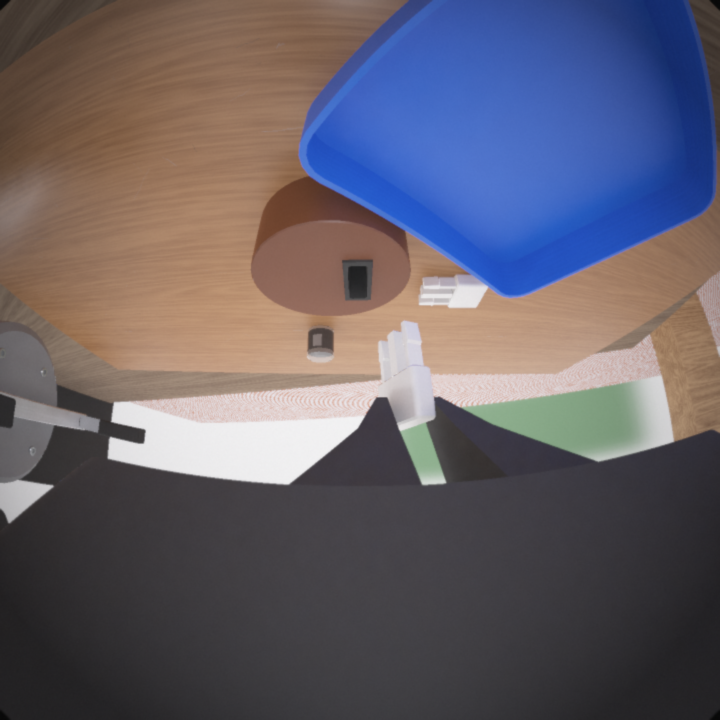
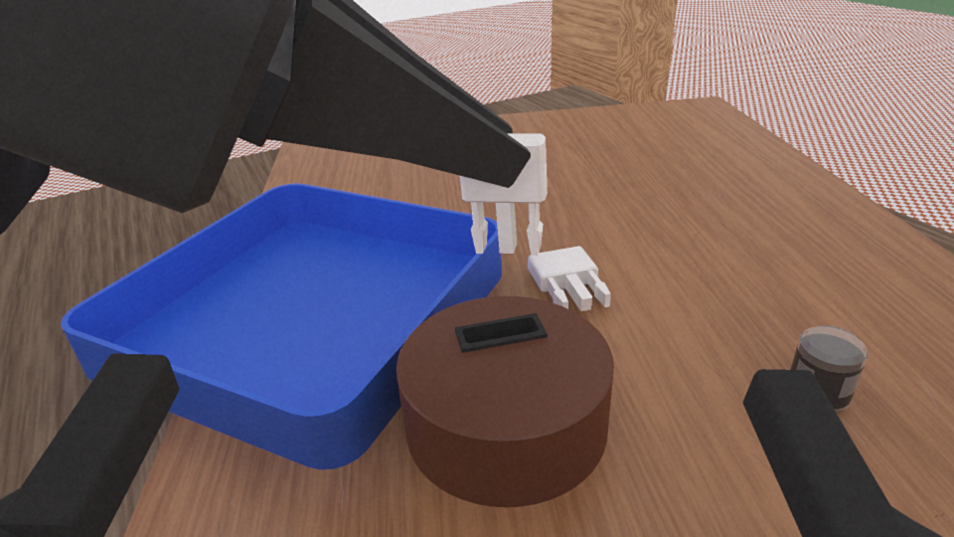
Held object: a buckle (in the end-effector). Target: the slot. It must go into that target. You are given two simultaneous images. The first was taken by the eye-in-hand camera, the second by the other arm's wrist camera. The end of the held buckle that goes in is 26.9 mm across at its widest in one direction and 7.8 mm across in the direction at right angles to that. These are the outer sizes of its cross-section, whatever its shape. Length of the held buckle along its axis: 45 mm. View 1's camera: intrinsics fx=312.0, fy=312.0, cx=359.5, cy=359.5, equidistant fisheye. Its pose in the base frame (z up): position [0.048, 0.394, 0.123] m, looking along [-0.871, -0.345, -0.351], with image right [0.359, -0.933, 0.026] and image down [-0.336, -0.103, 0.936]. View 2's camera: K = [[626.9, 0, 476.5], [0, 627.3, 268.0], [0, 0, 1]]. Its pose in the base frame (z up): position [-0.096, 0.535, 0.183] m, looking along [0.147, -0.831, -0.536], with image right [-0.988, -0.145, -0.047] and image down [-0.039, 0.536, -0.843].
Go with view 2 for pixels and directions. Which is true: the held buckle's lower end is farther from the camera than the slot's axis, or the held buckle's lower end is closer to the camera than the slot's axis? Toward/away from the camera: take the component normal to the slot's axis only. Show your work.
View 2: tip at (508, 249), slot at (500, 329)
View 1: tip at (396, 333), slot at (357, 283)
Let g be the gap along the axis, d the offset away from view 2's camera, and s the offset to the right in view 2
s ≈ 4.0 mm
In view 2 it looks 30.9 mm out along the axis: 0.79 g + 0.62 d - 0.01 s = 30.9
In view 1 it looks 18.2 mm across the axis (right is positive): 0.97 d - 0.25 s = 18.2
Solving: g = 23.6 mm, d = 19.8 mm
Answer: farther
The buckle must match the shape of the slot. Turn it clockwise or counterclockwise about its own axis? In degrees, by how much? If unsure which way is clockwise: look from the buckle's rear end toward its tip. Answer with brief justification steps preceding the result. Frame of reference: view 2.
Across its tip, its midline runs from (478, 248) to (539, 250)
Matched to the slot, that would run from (478, 255) to (538, 243)
So it's rolled about 26° clockwise
Answer: 26° counterclockwise
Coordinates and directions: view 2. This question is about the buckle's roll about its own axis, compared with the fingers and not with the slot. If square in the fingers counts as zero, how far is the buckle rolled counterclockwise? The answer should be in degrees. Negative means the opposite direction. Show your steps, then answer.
Across its tip, its midline runs from (478, 248) to (539, 250)
Square in the fingers, that would run from (478, 255) to (538, 243)
So it's rolled about 26° clockwise
Answer: -26
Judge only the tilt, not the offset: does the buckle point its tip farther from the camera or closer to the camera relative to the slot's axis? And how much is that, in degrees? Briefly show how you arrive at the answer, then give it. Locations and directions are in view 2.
Tip at (508, 249)
20 mm back along its center line: (505, 202)
If it were straight, that would be at (507, 203)
The difference has a component of 0.6 px farther from the camera
At about 1.21 px/mm, that's 0.6 / 1.21 = 0.5 mm
Its rear end leans asin(0.5 / 20) = 1° that way, so its tip points closer to the camera
Answer: 1° closer
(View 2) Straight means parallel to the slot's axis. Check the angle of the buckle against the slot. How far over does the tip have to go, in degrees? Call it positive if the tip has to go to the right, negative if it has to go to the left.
-2°
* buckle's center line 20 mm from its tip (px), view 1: (401, 372)
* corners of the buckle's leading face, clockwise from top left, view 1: (377, 342), (403, 320), (417, 323), (390, 344)
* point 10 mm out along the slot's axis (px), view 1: (358, 300)
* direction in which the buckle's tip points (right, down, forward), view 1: [-0.06, -0.92, 0.38]
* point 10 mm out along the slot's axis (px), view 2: (499, 308)
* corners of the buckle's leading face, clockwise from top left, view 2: (480, 243), (540, 245), (537, 255), (475, 253)
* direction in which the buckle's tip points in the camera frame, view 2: [0.09, 0.85, 0.51]
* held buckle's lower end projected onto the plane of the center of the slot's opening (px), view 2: (509, 299)
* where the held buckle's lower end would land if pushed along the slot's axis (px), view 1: (393, 292)
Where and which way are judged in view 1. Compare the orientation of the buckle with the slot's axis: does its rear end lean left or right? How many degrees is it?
2° right
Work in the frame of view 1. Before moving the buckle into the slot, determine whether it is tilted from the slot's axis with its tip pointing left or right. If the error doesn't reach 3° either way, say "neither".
neither
